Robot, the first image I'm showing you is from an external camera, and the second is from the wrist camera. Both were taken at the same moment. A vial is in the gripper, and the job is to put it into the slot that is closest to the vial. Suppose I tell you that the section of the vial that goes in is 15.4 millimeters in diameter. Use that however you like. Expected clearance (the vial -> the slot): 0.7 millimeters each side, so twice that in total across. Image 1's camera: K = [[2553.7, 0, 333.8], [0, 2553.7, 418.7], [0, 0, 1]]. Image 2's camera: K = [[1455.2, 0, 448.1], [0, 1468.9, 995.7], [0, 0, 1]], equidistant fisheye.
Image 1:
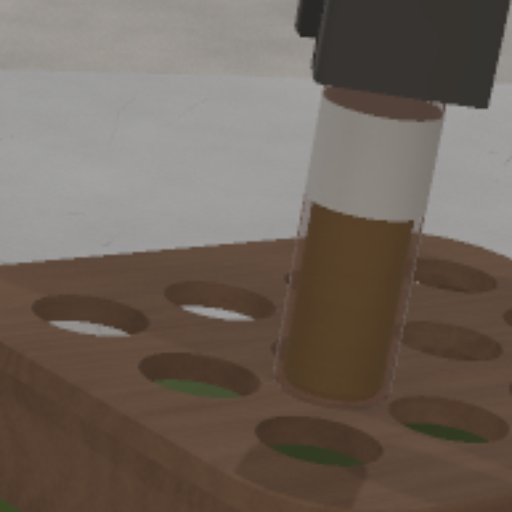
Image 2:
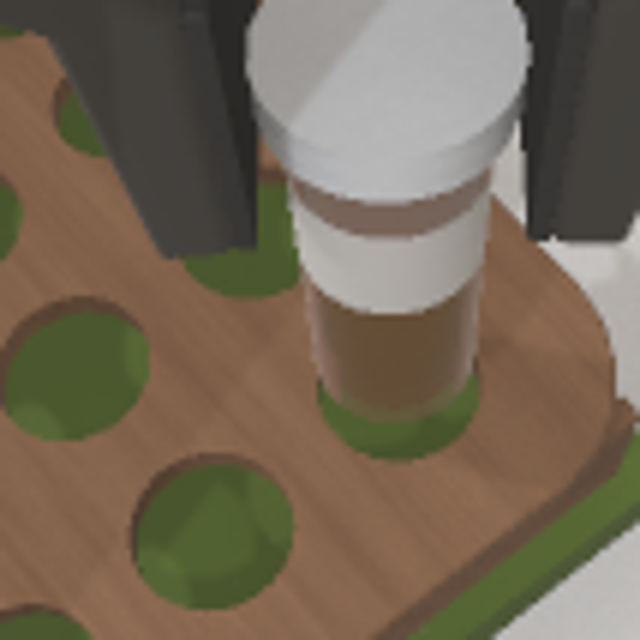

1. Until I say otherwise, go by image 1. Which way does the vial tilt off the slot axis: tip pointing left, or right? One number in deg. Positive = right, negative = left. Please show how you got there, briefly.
Tip at [330, 390]
30 mm back along its center line: [371, 166]
If it were straight, that would be at [371, 166]
The difference has a component of 0.3 px right
At about 8.04 px/mm, that's 0.3 / 8.04 = 0.0 mm
Its rear end leans asin(0.0 / 30) = 0° that way
Answer: 0

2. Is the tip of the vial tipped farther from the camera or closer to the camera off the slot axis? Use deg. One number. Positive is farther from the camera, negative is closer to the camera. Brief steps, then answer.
If it were straight, the vial would be seen about 71° from end-on
It's seen about 71° from end-on
Its rear end leans 71 - 71 = 0°
Answer: 0

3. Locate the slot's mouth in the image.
[319, 440]

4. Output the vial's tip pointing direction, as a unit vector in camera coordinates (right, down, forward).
[-0.17, 0.92, 0.34]

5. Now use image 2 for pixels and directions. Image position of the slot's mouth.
[398, 385]

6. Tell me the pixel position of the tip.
[394, 355]

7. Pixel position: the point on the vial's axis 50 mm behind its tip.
[387, 60]

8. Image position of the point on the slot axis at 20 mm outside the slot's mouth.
[396, 299]

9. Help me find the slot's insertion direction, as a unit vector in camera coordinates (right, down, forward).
[-0.02, -0.02, 1.00]

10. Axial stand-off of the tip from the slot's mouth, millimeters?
7.0 mm

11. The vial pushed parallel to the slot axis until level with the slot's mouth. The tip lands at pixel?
[395, 382]

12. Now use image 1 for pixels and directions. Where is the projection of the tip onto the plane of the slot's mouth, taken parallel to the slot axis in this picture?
[321, 440]
